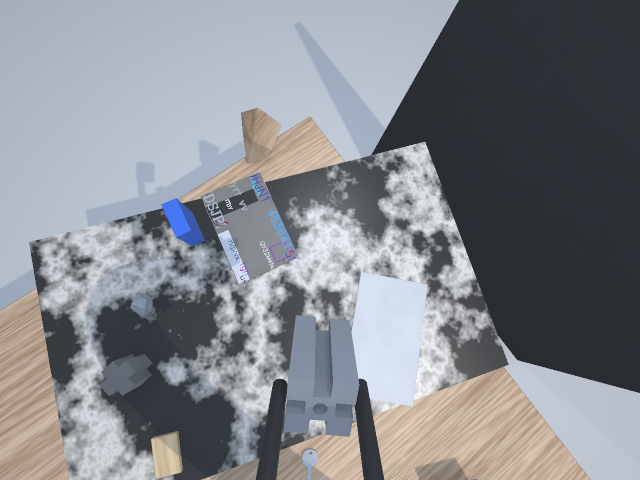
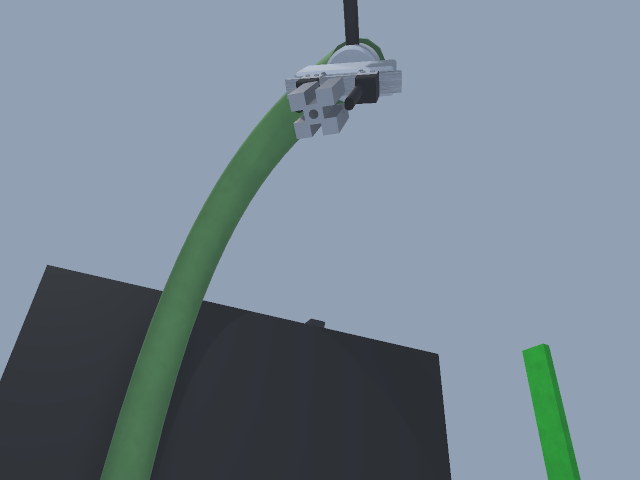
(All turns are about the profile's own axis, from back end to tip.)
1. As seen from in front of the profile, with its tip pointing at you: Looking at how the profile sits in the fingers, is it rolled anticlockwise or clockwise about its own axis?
anticlockwise
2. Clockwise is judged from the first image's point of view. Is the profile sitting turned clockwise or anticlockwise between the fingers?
clockwise
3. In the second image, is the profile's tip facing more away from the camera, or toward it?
toward
